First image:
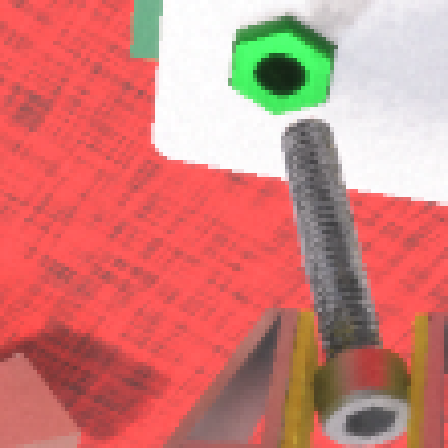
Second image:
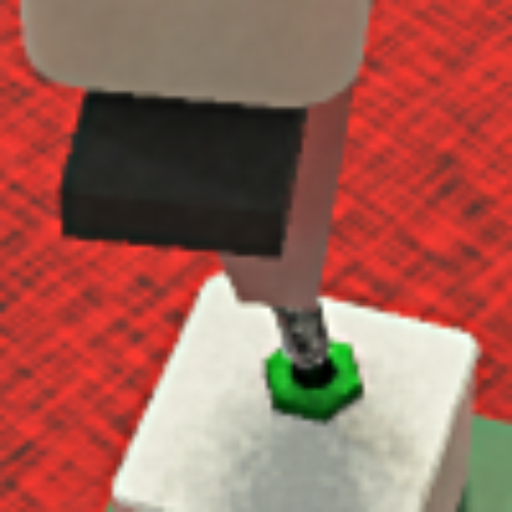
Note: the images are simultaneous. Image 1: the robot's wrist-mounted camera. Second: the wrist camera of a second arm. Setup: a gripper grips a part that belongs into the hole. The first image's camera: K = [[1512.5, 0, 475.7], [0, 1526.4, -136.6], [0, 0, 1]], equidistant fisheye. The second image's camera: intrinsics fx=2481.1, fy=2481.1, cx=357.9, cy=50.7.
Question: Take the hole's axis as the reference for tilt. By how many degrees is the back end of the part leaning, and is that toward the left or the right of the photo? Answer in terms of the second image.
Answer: 7°, toward the left.

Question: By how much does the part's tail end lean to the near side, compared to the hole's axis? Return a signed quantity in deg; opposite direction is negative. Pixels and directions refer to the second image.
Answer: +14

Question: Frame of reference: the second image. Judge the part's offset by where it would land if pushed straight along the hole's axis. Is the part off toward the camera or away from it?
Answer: toward

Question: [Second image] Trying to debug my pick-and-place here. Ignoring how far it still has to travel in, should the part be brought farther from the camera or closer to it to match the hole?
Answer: Farther
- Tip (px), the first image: (306, 135)
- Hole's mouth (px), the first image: (280, 74)
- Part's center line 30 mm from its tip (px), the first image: (356, 361)
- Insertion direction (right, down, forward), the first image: [0.02, -0.52, 0.85]
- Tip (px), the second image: (306, 345)
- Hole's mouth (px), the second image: (312, 370)
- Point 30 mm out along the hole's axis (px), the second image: (314, 211)
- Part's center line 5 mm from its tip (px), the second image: (302, 327)
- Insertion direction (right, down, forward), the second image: [-0.02, 0.72, 0.70]
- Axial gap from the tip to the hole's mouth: 9.8 mm
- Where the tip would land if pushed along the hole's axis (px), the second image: (306, 395)
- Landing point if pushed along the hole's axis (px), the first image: (315, 77)
